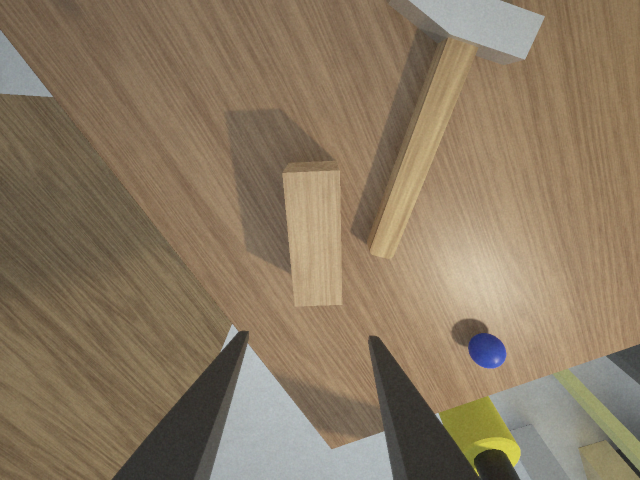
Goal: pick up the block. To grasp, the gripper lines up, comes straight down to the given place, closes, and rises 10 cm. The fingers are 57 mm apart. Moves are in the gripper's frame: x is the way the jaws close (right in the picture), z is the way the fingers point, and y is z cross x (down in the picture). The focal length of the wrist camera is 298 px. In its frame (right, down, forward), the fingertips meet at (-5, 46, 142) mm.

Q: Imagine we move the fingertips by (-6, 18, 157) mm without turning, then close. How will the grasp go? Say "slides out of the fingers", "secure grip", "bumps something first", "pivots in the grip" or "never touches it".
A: bumps something first

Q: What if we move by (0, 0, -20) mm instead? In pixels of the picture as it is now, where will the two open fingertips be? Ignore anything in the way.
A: (238, 366) and (375, 370)

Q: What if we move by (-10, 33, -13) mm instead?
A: (225, 406) and (344, 410)

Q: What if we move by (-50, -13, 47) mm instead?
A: (181, 260) and (276, 264)

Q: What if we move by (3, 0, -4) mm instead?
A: (254, 340) and (377, 344)
